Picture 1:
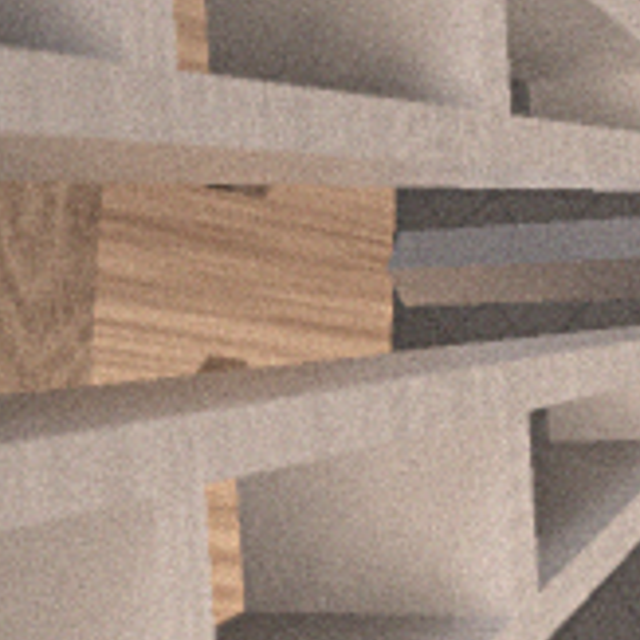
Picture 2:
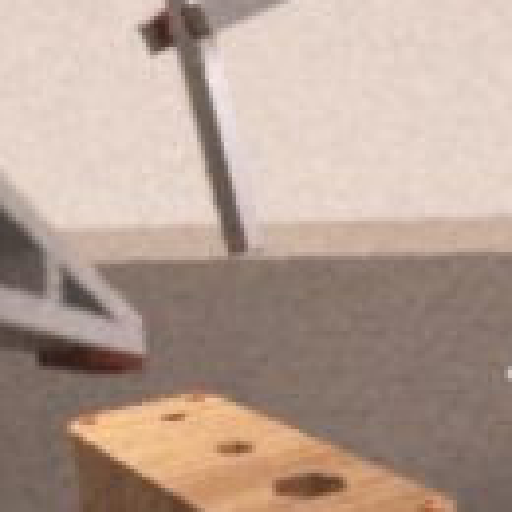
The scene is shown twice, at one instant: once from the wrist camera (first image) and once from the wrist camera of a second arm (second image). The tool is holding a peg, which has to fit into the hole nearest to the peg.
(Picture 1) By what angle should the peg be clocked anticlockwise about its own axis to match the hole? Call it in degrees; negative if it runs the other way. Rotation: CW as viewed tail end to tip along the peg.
-13
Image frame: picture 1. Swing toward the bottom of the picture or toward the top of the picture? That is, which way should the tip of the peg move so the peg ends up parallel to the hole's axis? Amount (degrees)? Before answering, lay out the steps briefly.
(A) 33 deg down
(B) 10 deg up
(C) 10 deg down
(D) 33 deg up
Tip at (415, 268)
20 mm back along its center line: (563, 261)
If it were straight, that would be at (547, 226)
The difference has a component of 37.5 px toward the bottom of the picture
At about 10.96 px/mm, that's 37.5 / 10.96 = 3.4 mm
Its tail end leans asin(3.4 / 20) = 10° that way, so its tip points toward the top of the picture
Answer: C
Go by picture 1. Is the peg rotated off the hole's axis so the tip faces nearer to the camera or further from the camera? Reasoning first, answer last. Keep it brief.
If it were straight, the peg would be seen about 38° from end-on
It's seen about 41° from end-on
Its tail end leans 41 - 38 = 3° further from the camera, so its tip points nearer to the camera
Answer: Nearer
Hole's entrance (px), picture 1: (225, 391)
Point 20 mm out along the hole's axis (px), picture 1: (328, 362)
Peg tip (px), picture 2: (246, 253)
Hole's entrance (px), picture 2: (235, 448)
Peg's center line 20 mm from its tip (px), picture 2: (220, 146)
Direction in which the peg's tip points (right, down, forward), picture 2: [0.24, 0.93, 0.27]
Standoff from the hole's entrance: 39.2 mm
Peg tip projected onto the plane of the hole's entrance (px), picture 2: (262, 451)
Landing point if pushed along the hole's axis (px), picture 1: (201, 335)
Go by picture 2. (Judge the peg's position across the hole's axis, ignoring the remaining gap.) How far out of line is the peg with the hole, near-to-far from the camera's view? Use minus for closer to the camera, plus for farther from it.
-3.9 mm
